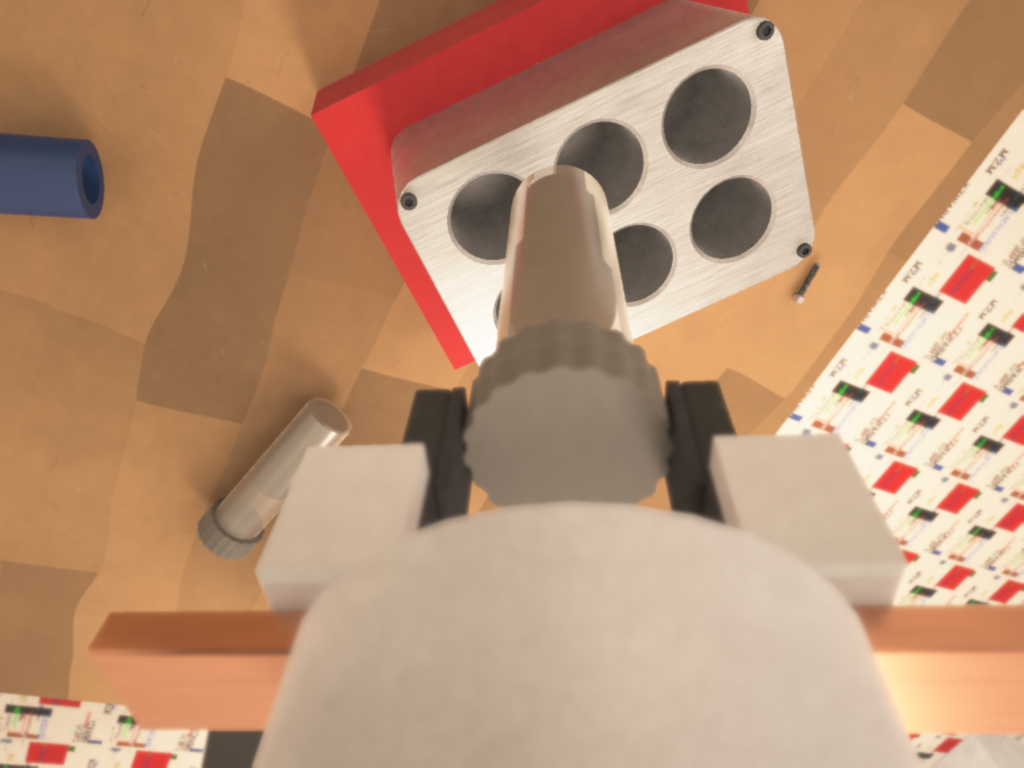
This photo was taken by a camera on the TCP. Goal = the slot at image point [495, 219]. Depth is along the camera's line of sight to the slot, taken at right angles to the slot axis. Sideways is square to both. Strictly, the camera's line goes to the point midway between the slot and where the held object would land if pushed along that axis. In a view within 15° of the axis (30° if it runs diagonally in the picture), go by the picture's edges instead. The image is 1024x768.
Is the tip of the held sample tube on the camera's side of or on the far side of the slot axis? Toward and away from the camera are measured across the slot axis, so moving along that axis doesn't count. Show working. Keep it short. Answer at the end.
Tip at (559, 211), slot at (495, 219)
Gap along the axis ≈ 33.4 mm
Pushed straight in, it lands at (535, 176)
Its miss has a component of 16.7 px towards the camera
Scale that way ≈ 2.98 px/mm
Offset = 16.7 / 2.98 = 5.6 mm
=> camera's side

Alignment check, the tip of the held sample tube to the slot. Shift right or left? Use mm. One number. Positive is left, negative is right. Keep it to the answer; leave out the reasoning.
+17.7

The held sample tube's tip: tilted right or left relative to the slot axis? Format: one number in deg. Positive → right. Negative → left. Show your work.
Tip at (559, 211)
50 mm back along its center line: (562, 295)
If it were straight, that would be at (611, 286)
The difference has a component of 47.7 px left
At about 4.58 px/mm, that's 47.7 / 4.58 = 10.4 mm
Its tail end leans asin(10.4 / 50) = 12° that way, so its tip points right
=> +12
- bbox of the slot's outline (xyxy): [451, 174, 539, 261]
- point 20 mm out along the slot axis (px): (506, 242)
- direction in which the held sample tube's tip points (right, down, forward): [0.04, -0.57, 0.82]
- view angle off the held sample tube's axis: 21°
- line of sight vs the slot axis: 22°
